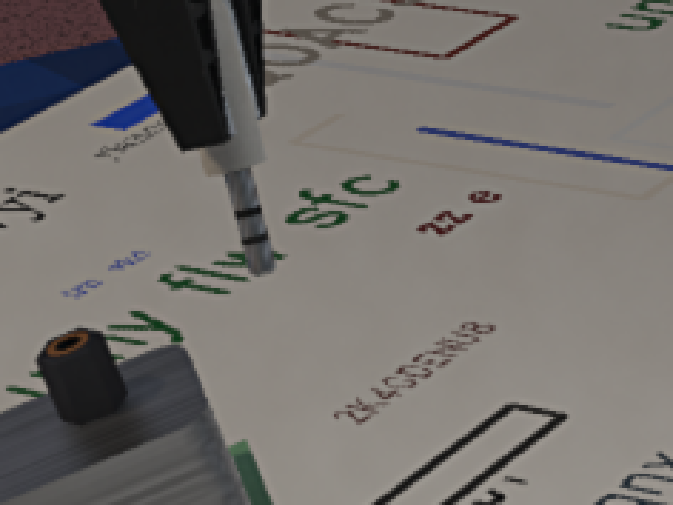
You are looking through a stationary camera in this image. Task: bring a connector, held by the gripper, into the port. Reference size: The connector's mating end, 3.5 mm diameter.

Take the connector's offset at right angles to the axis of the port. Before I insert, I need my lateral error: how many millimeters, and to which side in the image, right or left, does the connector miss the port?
26.9 mm, right
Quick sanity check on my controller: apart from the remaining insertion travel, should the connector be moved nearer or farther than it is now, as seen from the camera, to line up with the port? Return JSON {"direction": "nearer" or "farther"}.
{"direction": "farther"}
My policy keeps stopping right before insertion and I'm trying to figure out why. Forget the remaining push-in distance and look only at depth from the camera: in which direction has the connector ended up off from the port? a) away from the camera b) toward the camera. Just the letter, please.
b
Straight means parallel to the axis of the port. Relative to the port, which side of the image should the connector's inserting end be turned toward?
Right
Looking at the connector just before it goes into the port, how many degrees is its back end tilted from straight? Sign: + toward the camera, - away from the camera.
-13°
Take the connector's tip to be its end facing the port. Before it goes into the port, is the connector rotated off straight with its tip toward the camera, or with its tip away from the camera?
It's rotated with its tip toward the camera.
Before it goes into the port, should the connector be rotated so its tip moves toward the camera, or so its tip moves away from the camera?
It should be rotated so its tip moves away from the camera.
